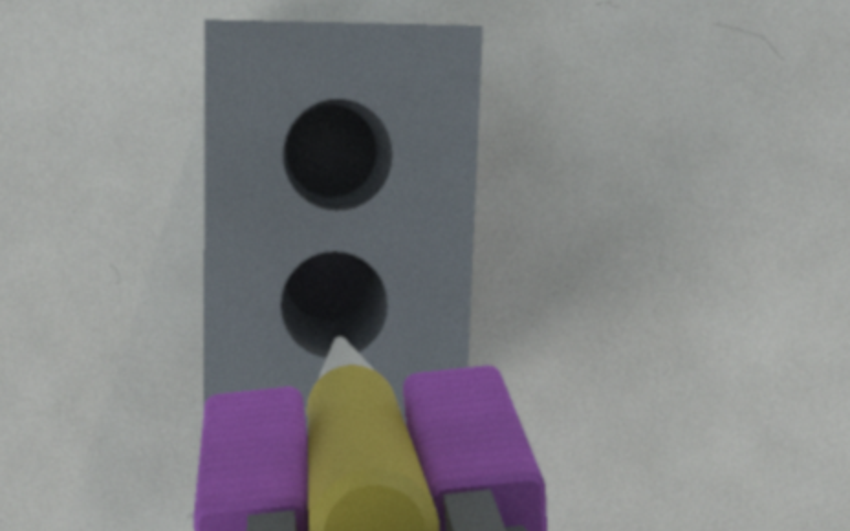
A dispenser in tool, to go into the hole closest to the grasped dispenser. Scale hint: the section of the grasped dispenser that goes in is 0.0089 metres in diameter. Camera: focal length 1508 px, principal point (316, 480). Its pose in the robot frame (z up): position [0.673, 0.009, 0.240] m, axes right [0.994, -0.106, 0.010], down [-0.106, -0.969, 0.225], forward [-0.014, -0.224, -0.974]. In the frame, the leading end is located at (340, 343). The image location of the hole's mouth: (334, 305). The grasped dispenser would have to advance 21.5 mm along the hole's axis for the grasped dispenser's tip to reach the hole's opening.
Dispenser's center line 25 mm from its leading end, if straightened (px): (345, 371)
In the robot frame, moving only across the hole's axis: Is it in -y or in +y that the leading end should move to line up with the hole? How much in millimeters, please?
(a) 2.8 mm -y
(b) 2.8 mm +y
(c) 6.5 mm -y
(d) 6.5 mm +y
b
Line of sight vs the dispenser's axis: 7.9°
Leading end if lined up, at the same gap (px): (337, 323)
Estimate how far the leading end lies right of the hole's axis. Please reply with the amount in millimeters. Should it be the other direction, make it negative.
0.4
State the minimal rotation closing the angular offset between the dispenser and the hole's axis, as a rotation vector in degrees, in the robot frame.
[0, 0, 0]
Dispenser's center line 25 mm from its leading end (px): (345, 371)
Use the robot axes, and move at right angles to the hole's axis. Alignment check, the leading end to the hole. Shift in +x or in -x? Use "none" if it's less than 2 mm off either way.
none
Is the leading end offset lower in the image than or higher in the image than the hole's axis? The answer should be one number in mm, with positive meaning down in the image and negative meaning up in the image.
2.8
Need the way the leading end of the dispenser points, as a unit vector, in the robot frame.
[0.00, 0.00, -1.00]
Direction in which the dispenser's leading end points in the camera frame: [-0.01, -0.22, 0.97]
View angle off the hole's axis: 6.5°
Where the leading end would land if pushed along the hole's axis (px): (336, 324)
